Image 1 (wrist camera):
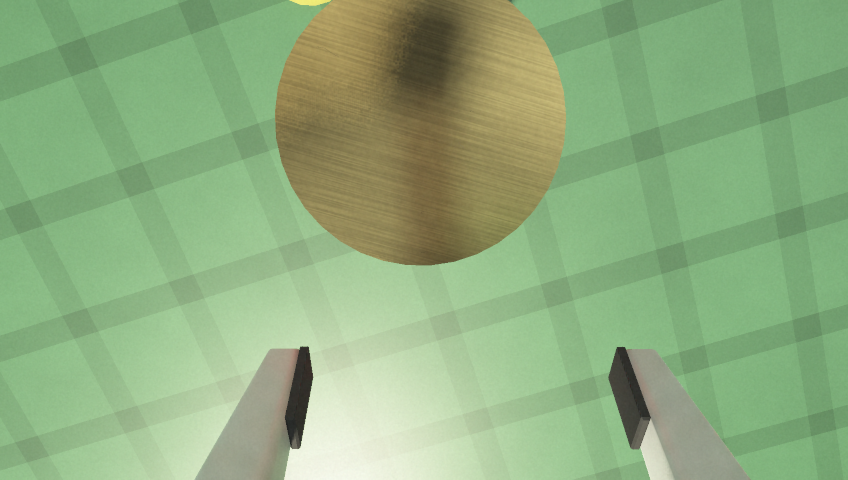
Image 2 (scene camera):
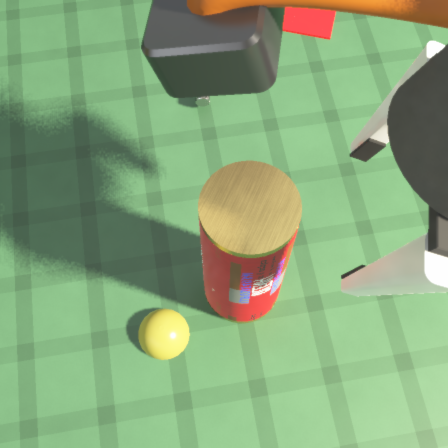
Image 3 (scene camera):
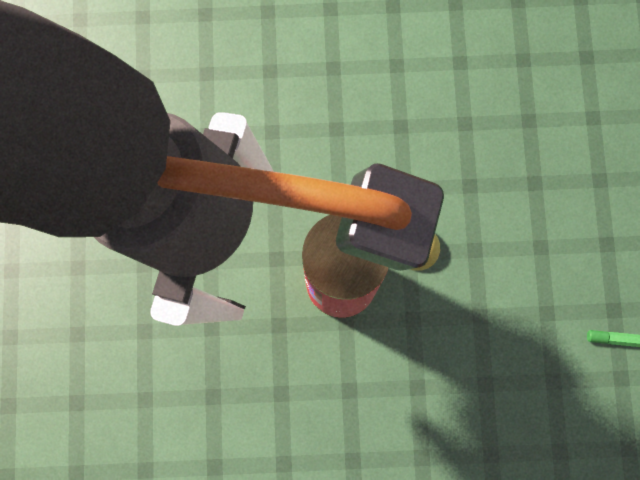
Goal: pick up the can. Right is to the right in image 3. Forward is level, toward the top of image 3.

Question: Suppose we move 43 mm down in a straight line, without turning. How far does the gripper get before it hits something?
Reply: All the way
